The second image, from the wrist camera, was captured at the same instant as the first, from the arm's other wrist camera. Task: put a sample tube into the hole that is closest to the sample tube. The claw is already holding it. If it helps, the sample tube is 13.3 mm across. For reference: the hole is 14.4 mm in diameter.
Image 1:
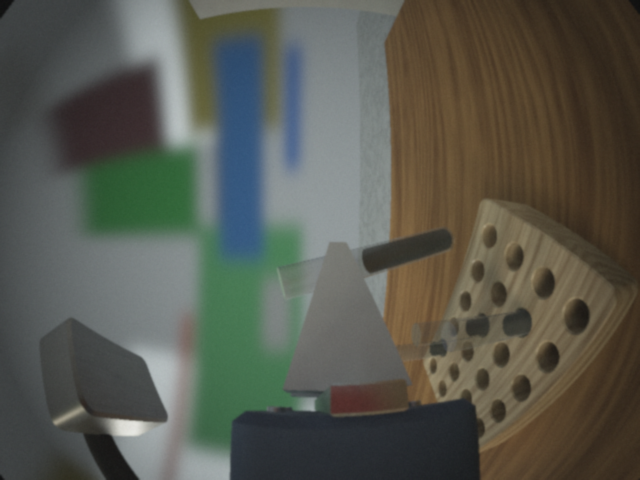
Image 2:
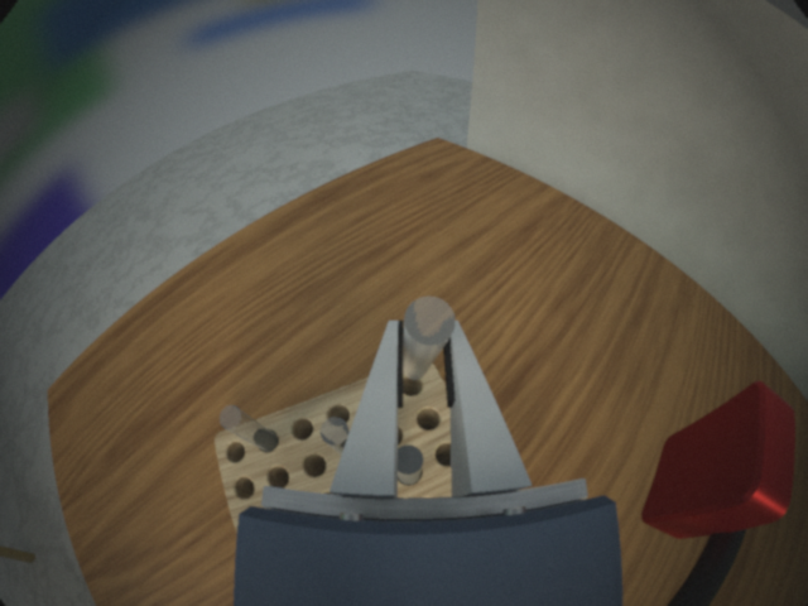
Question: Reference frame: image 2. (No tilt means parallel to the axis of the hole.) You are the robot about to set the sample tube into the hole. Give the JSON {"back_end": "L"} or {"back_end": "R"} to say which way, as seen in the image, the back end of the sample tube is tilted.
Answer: {"back_end": "R"}

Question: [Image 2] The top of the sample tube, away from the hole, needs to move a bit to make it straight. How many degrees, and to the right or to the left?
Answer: 2° to the left

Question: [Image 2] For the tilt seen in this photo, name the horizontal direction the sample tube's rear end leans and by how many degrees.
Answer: Right, 2°

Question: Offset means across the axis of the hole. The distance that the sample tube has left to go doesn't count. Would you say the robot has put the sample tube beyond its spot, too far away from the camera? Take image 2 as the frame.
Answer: No

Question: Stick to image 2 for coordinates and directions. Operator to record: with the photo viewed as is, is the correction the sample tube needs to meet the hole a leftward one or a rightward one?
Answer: Leftward

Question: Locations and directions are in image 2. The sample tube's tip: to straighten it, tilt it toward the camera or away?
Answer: Toward, by 18°.
